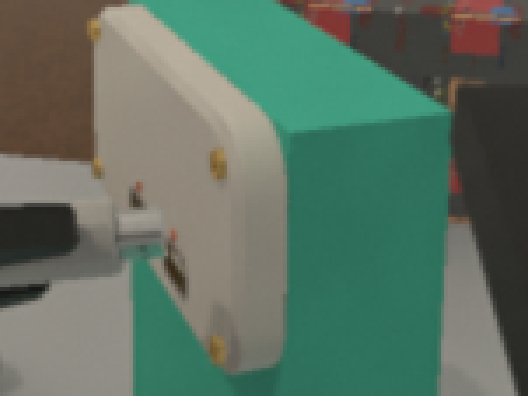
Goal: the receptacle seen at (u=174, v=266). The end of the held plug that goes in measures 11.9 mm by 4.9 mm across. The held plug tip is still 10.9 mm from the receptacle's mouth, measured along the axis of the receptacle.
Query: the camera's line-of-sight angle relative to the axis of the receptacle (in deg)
75
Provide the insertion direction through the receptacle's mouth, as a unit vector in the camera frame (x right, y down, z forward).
[0.94, -0.06, 0.34]
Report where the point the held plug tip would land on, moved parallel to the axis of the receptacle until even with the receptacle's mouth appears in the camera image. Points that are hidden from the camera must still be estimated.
[238, 221]
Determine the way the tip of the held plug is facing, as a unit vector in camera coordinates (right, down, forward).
[0.99, -0.09, 0.06]
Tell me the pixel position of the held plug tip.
[164, 232]
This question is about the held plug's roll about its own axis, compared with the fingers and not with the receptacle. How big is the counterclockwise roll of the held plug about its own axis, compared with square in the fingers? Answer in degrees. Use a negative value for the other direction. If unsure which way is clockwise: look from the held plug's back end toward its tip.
-1
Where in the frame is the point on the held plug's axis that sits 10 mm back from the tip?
[91, 239]
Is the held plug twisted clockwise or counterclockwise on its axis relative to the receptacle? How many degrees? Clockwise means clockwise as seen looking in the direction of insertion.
39° counterclockwise
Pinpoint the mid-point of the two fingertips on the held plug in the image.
[60, 254]
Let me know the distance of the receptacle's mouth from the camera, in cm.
20.5 cm
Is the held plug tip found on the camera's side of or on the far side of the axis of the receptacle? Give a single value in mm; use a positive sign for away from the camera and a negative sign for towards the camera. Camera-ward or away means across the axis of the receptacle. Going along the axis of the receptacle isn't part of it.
-37
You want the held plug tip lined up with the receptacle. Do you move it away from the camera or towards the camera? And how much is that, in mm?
37 mm away
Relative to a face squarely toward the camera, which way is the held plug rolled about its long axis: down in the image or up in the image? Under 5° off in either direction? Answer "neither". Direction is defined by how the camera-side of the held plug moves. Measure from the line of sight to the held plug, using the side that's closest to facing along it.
Up
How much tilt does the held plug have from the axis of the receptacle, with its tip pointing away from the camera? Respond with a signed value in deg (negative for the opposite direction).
-17
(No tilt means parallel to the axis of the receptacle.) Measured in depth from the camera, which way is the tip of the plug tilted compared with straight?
Toward the camera
